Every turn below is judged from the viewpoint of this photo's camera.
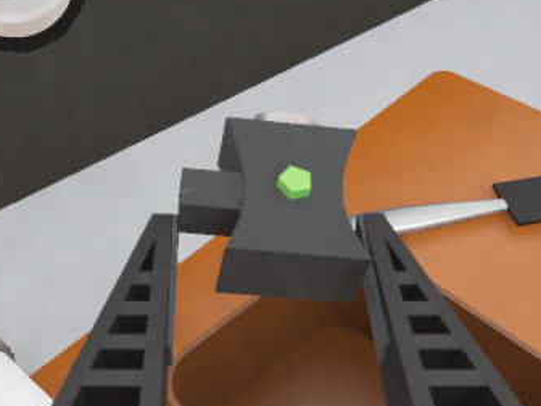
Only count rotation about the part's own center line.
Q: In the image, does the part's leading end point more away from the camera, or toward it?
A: Away
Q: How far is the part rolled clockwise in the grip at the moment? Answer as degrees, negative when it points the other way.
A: 7
